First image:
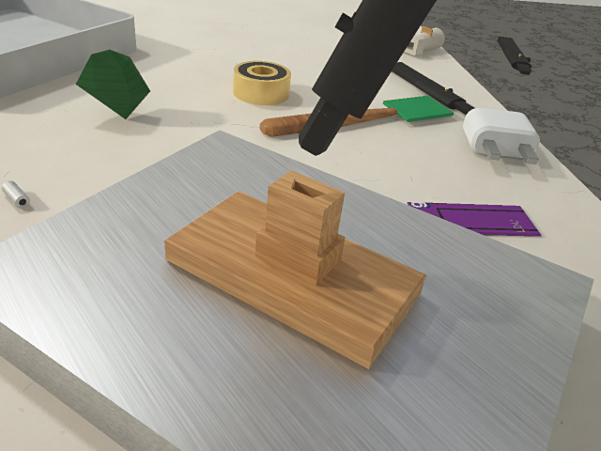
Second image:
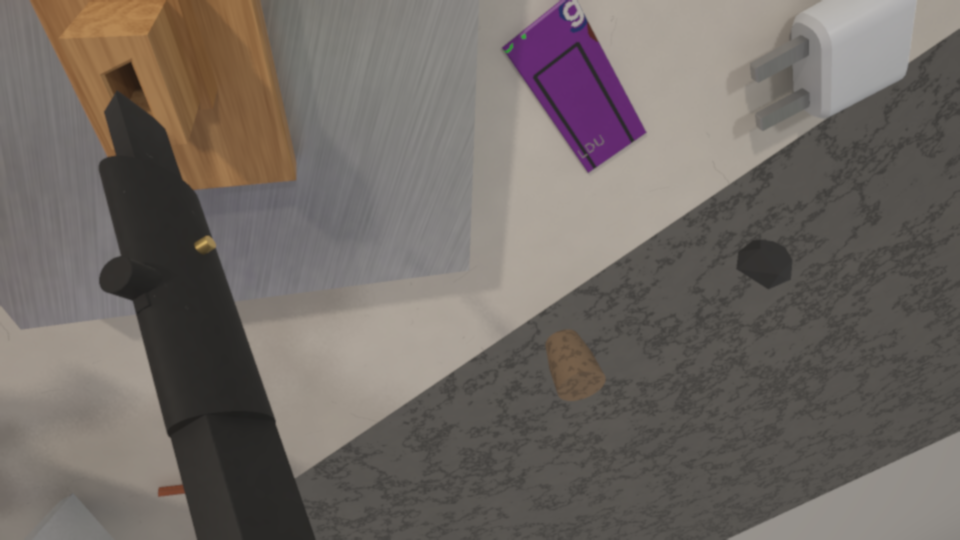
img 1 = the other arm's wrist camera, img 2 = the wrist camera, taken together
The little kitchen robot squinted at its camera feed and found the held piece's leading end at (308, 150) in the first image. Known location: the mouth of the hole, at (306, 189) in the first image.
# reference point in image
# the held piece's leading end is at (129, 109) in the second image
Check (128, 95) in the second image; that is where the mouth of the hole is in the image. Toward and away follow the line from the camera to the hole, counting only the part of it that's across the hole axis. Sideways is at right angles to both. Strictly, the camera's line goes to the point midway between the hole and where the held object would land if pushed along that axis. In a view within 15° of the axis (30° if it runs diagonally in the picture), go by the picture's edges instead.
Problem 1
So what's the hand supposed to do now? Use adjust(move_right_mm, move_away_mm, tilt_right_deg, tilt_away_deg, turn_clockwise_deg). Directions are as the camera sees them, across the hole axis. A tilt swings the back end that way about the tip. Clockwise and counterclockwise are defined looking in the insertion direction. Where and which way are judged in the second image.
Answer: adjust(-0.9, 4.5, -23, -4, 24)
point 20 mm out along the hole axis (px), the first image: (313, 132)
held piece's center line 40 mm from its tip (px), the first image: (378, 34)
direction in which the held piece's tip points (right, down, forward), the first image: [-0.48, 0.75, 0.46]
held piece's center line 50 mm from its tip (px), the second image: (212, 379)
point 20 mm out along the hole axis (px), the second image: (99, 154)
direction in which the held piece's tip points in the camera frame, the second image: [-0.46, -0.80, 0.39]
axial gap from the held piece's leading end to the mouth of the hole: 12 mm
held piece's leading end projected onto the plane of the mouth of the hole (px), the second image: (143, 78)
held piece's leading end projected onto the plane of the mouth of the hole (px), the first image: (304, 181)
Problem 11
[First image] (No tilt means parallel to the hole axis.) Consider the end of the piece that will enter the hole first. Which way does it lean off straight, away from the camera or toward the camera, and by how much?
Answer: Toward the camera, 6°
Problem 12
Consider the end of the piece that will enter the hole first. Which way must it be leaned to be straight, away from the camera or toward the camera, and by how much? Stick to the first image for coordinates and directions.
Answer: Away from the camera, 6°
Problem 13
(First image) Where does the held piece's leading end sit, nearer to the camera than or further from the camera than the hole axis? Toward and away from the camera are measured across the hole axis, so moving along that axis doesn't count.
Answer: further
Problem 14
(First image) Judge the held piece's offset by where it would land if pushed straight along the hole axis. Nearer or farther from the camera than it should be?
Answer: farther
